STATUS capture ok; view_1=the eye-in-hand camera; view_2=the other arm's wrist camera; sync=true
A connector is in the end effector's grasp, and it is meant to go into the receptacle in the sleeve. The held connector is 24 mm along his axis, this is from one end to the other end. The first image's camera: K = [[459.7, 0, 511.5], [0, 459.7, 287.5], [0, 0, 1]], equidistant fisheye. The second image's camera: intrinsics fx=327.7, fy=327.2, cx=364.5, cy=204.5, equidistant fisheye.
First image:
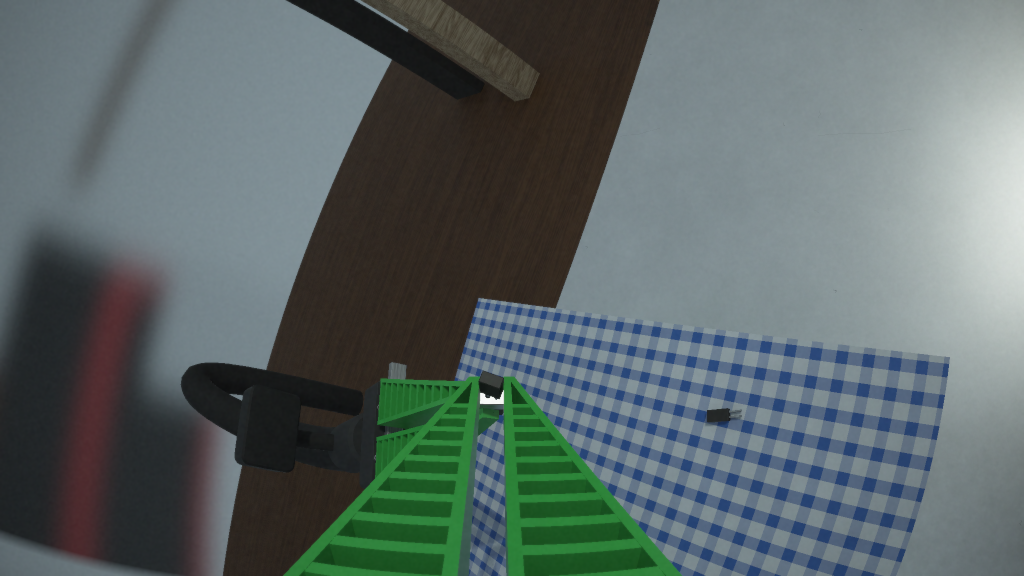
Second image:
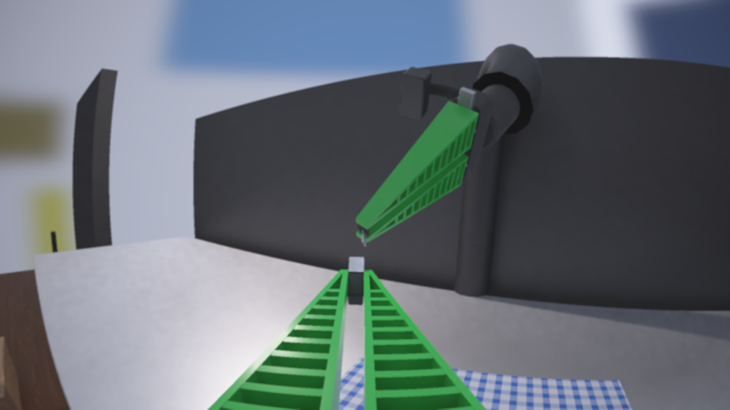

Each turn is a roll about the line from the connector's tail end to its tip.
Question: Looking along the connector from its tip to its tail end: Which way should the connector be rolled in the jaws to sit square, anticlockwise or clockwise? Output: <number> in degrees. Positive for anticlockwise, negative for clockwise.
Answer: -20.3
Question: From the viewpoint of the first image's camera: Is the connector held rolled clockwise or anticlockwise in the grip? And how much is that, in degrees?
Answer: clockwise, 20.3°
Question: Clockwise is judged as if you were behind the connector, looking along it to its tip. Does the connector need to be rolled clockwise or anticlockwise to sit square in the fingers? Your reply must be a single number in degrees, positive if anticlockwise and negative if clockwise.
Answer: 20.3
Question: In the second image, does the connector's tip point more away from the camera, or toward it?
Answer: toward
